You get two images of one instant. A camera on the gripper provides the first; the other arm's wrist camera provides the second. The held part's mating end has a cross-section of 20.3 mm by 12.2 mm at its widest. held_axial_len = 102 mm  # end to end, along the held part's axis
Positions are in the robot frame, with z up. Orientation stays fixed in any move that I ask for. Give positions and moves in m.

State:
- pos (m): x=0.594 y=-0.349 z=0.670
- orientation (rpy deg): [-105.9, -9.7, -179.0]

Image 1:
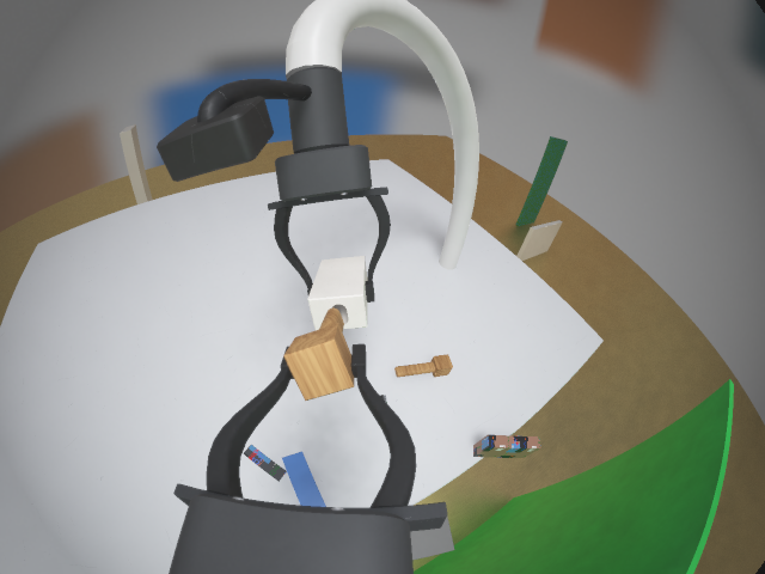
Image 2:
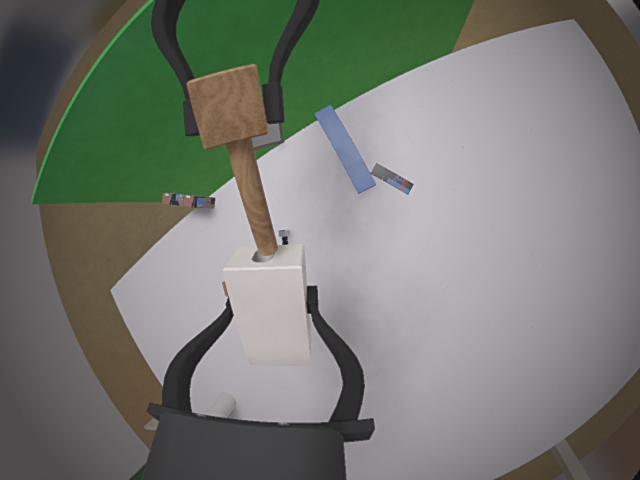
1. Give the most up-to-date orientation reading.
[-105.9, -9.7, -179.0]
